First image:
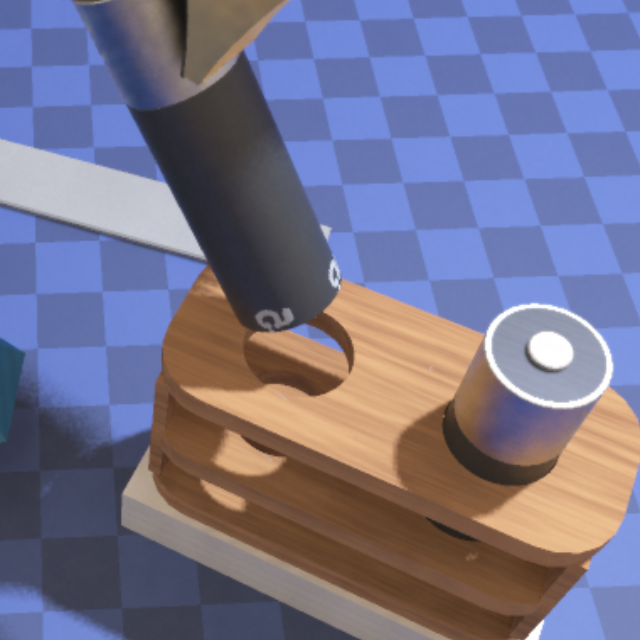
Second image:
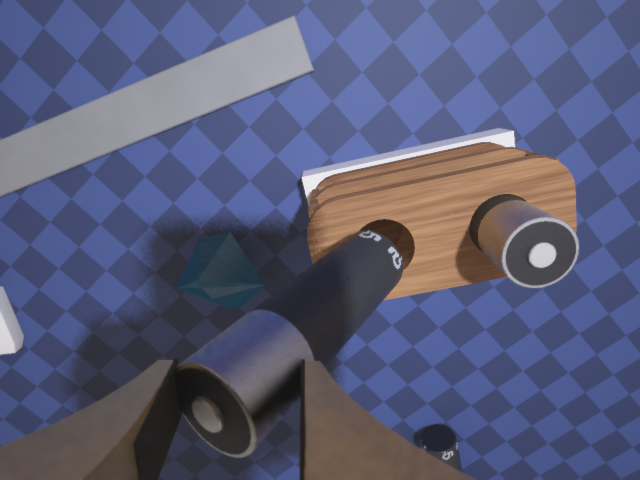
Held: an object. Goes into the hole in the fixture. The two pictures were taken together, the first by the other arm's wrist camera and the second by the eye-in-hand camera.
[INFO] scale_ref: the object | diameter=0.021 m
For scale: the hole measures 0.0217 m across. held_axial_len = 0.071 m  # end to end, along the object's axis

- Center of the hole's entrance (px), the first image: (298, 349)
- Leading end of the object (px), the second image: (371, 261)
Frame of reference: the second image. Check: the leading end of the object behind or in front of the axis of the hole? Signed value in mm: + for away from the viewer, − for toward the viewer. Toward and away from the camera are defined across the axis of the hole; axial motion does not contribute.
-2.3
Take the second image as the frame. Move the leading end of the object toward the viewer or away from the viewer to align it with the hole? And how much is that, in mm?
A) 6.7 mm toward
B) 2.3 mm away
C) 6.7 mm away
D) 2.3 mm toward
B
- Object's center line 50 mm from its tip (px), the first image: (182, 72)
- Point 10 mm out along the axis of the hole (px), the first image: (306, 320)
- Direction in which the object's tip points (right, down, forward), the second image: [0.52, -0.36, 0.77]
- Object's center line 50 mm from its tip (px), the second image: (276, 350)
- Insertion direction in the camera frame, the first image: [-0.01, 0.57, 0.82]
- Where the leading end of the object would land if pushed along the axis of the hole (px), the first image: (278, 333)
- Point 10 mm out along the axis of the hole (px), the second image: (387, 260)
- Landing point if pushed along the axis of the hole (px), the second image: (368, 247)
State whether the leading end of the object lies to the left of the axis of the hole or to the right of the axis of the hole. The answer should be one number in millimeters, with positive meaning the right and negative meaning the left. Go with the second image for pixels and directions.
-4.7
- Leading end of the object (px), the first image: (288, 294)
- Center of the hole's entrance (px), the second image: (383, 249)
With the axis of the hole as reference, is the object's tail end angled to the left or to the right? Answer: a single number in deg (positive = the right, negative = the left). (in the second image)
-30
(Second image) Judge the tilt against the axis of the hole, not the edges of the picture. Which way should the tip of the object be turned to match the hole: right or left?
Left
